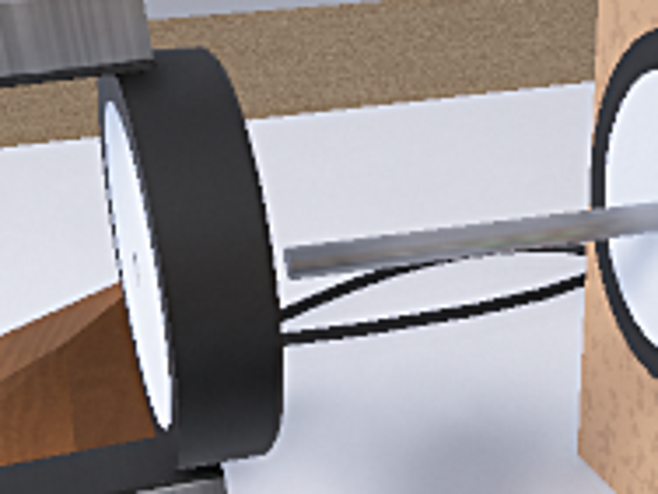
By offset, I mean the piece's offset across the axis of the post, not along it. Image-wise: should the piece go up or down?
Down
